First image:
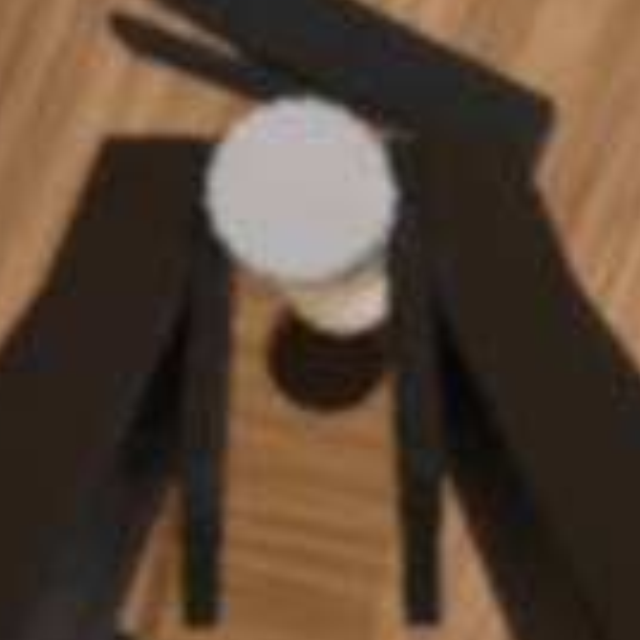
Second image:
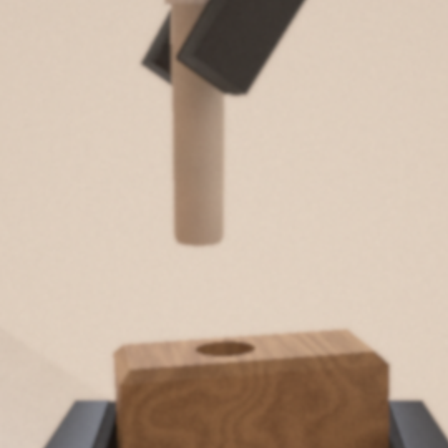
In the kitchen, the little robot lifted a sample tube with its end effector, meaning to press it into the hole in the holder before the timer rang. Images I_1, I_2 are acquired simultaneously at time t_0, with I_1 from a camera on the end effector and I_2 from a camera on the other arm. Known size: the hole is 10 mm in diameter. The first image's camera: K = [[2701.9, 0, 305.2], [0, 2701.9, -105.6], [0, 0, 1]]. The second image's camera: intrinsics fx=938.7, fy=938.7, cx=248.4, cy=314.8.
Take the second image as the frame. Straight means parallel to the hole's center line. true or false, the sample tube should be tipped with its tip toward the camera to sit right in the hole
true
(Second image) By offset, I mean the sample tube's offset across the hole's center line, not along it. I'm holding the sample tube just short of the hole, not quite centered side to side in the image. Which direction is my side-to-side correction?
Rightward.
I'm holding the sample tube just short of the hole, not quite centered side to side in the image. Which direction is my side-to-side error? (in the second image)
Leftward.
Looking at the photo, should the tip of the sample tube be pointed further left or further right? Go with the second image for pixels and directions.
It should be pointed further right.
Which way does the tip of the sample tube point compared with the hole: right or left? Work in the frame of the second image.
Left
